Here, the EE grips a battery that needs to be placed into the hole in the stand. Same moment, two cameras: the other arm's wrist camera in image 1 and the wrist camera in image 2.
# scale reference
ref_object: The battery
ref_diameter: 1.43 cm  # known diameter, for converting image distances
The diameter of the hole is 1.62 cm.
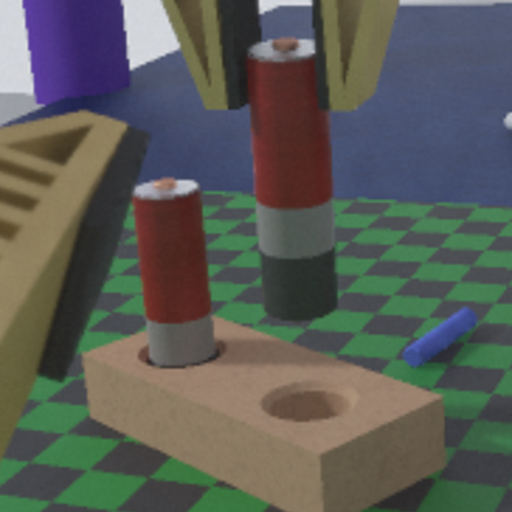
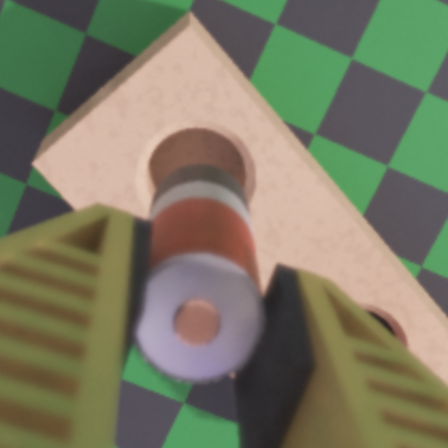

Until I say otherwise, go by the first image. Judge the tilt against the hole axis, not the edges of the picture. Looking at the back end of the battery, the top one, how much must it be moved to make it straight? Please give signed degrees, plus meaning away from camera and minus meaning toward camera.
+5°

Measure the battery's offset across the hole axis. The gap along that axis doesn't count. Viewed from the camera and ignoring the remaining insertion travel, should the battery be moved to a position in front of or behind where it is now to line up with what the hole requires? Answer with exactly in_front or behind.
behind
